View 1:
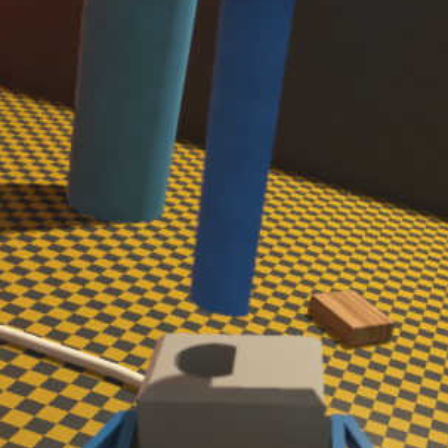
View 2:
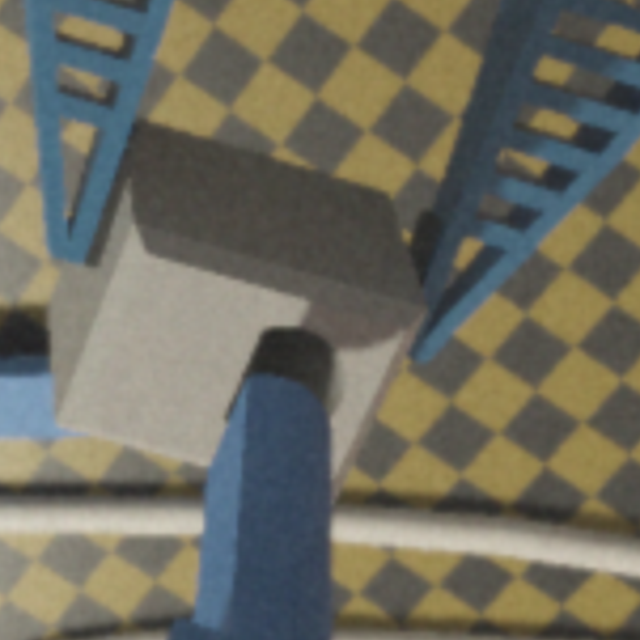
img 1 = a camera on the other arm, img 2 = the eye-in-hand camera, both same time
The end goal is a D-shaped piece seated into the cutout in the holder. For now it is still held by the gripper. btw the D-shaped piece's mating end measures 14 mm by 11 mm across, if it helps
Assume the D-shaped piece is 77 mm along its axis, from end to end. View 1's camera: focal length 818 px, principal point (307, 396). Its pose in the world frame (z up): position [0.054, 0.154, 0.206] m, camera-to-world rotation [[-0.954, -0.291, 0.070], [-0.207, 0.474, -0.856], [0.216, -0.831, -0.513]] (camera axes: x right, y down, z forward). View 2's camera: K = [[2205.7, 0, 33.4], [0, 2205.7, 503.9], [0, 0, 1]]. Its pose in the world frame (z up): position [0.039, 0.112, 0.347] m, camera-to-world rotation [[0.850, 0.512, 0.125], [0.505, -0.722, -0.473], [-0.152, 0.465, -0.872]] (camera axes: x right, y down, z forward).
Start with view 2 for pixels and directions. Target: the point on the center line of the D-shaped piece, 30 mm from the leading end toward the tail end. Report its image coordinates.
(255, 589)
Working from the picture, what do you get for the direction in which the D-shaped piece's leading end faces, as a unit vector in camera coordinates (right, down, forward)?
[0.12, -0.50, 0.86]
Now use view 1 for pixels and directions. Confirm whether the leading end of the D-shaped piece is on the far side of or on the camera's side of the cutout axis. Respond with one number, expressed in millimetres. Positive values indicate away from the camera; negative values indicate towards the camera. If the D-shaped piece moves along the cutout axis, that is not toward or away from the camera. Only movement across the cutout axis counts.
-0.6
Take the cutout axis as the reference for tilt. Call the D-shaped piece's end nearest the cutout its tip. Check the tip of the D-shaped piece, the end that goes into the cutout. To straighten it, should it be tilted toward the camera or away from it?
Toward the camera
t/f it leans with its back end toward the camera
true
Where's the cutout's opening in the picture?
(212, 359)
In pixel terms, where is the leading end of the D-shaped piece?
(227, 299)
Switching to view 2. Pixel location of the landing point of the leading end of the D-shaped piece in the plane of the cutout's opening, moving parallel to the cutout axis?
(251, 374)
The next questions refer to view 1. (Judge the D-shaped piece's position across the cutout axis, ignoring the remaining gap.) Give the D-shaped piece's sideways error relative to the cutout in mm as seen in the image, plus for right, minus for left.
+3.3 mm
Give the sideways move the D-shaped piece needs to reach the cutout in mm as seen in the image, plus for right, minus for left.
-3.3 mm
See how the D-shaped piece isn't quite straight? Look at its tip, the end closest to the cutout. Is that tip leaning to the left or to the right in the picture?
Left
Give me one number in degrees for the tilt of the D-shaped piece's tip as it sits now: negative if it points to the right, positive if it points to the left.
+8°
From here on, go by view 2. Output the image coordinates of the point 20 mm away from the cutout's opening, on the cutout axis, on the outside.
(301, 485)
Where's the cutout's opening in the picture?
(279, 384)
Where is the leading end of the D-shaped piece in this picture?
(264, 435)
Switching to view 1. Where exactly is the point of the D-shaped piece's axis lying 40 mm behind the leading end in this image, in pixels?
(258, 70)
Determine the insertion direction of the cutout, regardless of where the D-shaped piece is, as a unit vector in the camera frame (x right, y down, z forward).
[-0.02, 0.87, 0.49]
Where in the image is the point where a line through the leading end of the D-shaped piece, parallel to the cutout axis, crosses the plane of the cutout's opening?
(229, 360)
